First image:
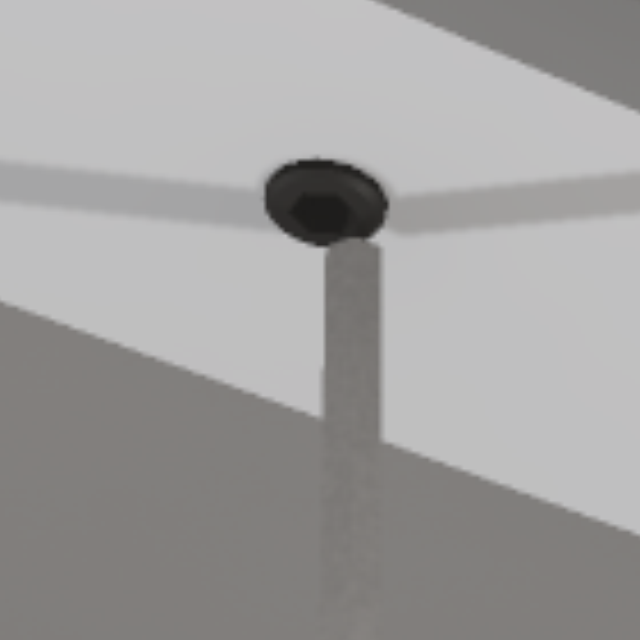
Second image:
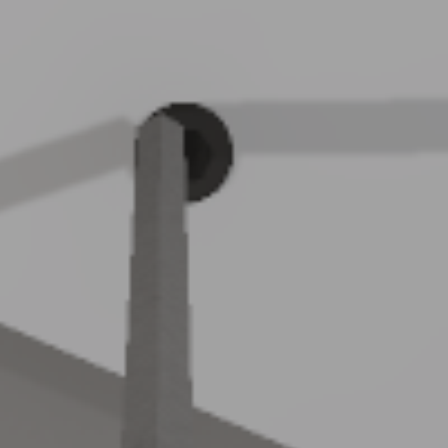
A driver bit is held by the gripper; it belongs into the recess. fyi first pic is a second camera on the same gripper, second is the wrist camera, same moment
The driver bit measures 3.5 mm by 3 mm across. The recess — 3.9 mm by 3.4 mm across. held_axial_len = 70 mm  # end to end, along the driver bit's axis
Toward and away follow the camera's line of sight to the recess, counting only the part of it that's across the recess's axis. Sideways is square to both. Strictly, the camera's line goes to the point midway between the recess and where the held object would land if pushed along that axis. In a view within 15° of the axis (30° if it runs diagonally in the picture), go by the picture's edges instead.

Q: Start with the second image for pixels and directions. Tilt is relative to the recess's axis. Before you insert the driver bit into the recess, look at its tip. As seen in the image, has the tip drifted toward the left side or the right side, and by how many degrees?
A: The right side, 7 degrees

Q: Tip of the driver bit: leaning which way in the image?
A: Right

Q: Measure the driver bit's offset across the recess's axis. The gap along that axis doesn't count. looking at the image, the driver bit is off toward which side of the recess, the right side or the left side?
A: the left side

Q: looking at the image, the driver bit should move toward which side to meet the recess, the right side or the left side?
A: the right side
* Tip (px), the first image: (354, 254)
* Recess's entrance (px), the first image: (323, 214)
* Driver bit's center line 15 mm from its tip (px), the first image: (351, 486)
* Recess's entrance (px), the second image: (185, 156)
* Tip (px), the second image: (160, 138)
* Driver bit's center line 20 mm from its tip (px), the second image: (159, 232)
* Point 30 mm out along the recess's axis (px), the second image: (261, 298)
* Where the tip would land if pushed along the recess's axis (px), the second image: (158, 133)
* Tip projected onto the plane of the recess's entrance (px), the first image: (357, 235)

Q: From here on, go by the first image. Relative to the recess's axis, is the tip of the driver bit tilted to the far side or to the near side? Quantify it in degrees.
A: Far side, 2 degrees

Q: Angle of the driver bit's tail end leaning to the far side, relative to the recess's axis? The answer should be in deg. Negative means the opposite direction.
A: -2

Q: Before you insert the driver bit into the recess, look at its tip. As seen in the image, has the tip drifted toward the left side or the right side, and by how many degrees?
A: The left side, 7 degrees

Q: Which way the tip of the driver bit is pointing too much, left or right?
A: It points too much to the left.
